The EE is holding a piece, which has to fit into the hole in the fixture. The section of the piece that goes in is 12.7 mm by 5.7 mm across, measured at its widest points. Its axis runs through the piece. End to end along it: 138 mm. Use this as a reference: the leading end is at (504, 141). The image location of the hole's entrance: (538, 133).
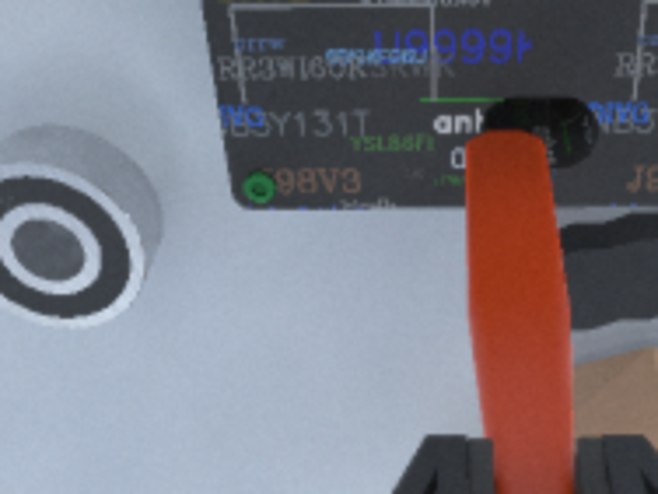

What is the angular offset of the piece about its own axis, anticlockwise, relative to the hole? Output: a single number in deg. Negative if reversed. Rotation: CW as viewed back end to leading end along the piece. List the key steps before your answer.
Across its leading end, its midline runs from (480, 141) to (528, 141)
Matched to the hole, that would run from (480, 141) to (528, 141)
So it's rolled about 0°
So: 0

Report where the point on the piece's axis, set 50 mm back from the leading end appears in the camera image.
(518, 316)

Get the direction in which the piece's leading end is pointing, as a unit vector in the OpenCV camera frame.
[0.01, -0.64, 0.77]

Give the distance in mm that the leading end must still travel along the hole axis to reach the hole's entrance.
2.3 mm

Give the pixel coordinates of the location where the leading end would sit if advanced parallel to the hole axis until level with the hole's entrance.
(503, 135)

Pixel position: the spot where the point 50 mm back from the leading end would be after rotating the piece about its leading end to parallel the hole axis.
(518, 316)
